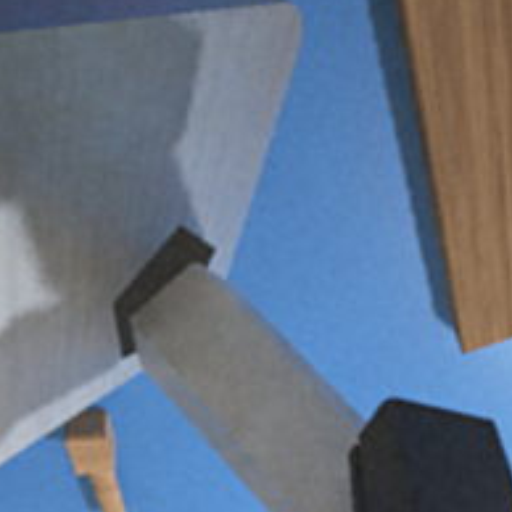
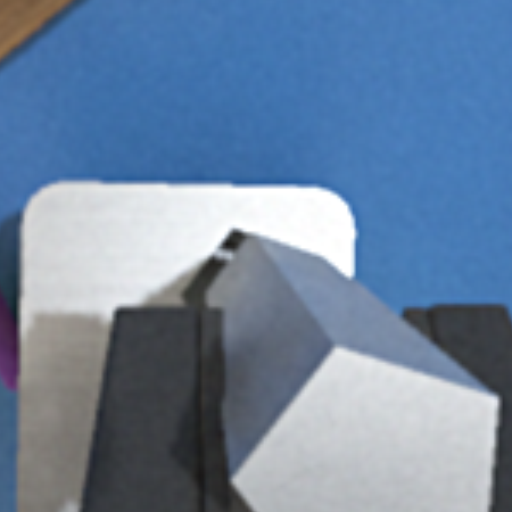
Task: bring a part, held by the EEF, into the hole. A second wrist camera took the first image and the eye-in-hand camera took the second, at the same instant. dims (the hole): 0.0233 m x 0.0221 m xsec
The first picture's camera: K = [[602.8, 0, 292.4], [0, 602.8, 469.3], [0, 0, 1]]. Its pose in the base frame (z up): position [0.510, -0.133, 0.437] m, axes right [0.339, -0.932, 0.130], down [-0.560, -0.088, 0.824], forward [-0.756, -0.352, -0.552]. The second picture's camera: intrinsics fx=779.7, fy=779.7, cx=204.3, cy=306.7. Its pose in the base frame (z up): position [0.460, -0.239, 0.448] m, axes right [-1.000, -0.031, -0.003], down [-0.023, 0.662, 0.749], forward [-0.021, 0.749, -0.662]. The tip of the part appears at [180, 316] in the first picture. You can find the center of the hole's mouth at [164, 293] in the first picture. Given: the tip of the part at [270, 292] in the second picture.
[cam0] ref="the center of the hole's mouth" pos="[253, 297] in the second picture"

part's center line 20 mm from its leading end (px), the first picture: [263, 405]
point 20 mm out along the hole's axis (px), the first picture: [266, 372]
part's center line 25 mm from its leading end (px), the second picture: [291, 329]
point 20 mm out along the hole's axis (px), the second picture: [265, 295]
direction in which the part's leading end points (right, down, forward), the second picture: [-0.02, -0.21, 0.98]
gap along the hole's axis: 0.003 m
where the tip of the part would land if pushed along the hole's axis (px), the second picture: [268, 292]
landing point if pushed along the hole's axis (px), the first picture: [164, 304]
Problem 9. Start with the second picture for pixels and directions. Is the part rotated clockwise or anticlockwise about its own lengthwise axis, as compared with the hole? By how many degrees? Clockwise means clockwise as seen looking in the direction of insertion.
anticlockwise, 1 degree
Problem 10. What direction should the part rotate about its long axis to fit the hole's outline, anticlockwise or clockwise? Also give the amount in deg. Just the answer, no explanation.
clockwise, 1 degree
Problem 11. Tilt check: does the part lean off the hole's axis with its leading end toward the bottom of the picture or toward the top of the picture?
up
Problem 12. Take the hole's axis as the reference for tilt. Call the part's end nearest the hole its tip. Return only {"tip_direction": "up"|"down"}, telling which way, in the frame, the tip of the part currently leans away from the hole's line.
{"tip_direction": "up"}
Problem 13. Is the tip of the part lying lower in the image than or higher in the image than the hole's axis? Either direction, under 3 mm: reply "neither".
neither
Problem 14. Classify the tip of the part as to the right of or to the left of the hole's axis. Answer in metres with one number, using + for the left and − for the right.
-0.002
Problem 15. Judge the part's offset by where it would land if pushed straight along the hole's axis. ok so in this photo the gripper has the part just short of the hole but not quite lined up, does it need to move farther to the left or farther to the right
farther to the left
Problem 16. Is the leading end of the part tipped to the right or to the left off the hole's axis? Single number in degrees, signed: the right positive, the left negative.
0
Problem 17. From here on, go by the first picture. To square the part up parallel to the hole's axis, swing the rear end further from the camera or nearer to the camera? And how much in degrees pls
further, 8 degrees
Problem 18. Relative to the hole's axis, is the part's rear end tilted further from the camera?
no
